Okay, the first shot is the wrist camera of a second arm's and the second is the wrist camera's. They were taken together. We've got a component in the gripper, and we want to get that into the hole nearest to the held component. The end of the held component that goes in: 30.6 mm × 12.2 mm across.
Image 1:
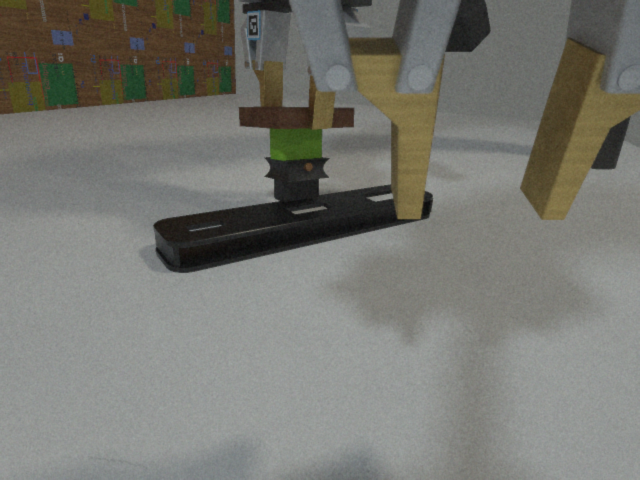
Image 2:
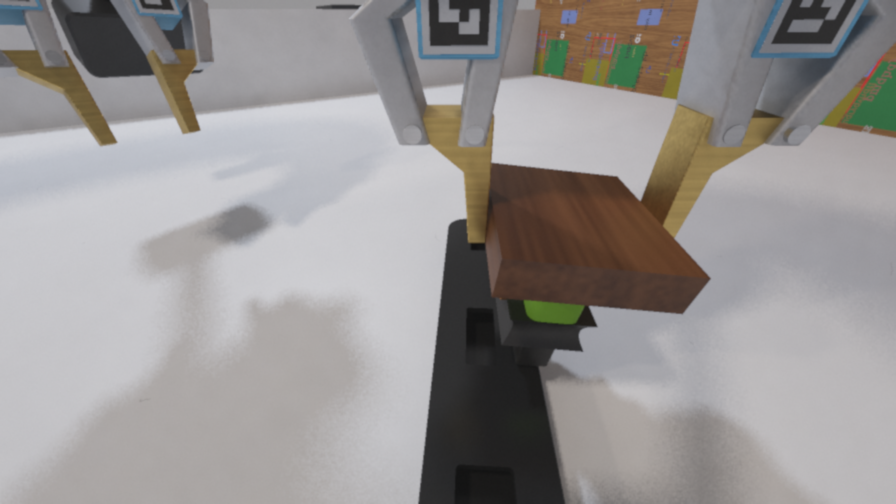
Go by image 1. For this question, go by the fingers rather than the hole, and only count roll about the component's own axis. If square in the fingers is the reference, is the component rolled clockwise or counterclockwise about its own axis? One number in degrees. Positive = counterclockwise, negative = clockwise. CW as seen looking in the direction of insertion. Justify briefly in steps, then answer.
Across its lower end, its midline runs from (279, 200) to (313, 195)
Square in the fingers, that would run from (279, 200) to (313, 195)
So it's rolled about 0°
So: 0
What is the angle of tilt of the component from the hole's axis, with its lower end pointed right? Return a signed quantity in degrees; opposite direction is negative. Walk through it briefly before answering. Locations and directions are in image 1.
Lower end at (297, 198)
50 mm back along its center line: (296, 124)
If it were straight, that would be at (299, 125)
The difference has a component of 3.4 px left
At about 1.51 px/mm, that's 3.4 / 1.51 = 2.3 mm
Its back end leans asin(2.3 / 50) = 3° that way, so its lower end points right
So: 3
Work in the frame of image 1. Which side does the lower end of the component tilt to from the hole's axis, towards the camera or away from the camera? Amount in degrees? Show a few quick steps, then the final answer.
If it were straight, the component would be seen about 73° from end-on
It's seen about 79° from end-on
Its back end leans 79 - 73 = 6° away from the camera, so its lower end points towards the camera
So: towards, 6°
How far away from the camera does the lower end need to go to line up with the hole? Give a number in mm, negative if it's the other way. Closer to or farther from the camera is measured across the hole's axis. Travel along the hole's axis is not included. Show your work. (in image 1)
Image 1: lower end at (297, 198), hole at (310, 207)
Image 2: lower end at (524, 335), hole at (480, 334)
Let g be the gap along the axis, d the offset away from image 1's camera, and s the offset to the right in image 1
s ≈ -9.2 mm
In image 1 it looks 6.4 mm out along the axis: 0.95 g + 0.32 d + 0.01 s = 6.4
In image 2 it looks 18.2 mm across the axis (right is positive): 0.87 d - 0.48 s = 18.2
Solving: g = 1.5 mm, d = 15.8 mm
So: -15.8
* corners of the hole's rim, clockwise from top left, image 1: (285, 208), (323, 202), (334, 207), (295, 214)
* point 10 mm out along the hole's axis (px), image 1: (310, 193)
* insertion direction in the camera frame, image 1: [-0.06, 0.92, 0.38]
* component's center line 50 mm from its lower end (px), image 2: (562, 237)
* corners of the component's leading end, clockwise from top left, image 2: (506, 308), (531, 310), (545, 366), (515, 364)
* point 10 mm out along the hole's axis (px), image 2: (481, 317)
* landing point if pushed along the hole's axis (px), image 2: (524, 337)
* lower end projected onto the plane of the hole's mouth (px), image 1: (296, 200)
